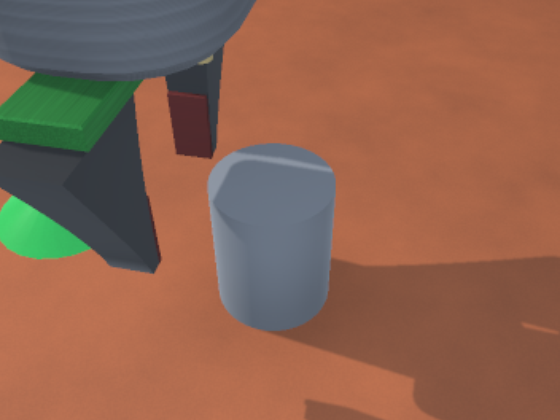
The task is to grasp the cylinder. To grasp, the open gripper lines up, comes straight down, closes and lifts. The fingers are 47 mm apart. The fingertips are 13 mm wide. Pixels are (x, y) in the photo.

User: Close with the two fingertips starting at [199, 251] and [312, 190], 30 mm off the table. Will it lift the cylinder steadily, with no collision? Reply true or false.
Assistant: true
